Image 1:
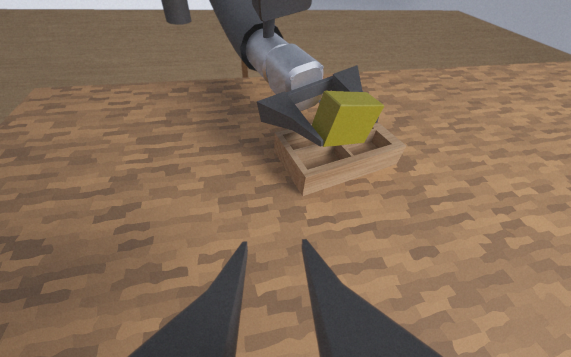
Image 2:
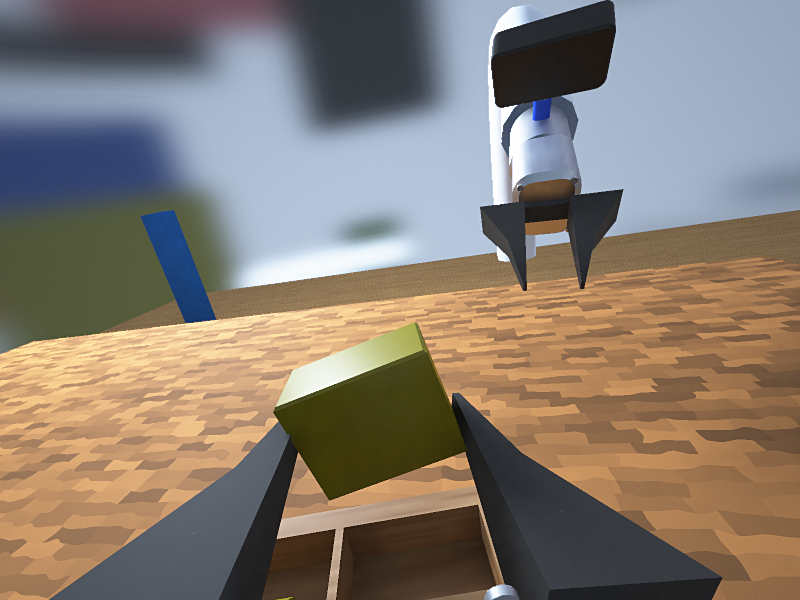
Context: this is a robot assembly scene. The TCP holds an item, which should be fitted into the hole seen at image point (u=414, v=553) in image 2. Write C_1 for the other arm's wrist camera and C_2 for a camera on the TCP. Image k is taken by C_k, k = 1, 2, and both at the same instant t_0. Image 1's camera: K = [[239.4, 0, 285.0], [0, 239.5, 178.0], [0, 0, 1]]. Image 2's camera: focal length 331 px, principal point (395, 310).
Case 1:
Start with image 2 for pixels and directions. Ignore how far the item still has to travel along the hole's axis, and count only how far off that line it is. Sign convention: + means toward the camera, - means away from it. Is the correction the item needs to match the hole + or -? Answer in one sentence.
The correction is +.

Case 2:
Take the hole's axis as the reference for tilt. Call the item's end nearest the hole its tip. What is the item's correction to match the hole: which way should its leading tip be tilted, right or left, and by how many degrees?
Left, 12 degrees

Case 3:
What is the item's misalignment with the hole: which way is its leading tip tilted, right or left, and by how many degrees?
Right, 12 degrees
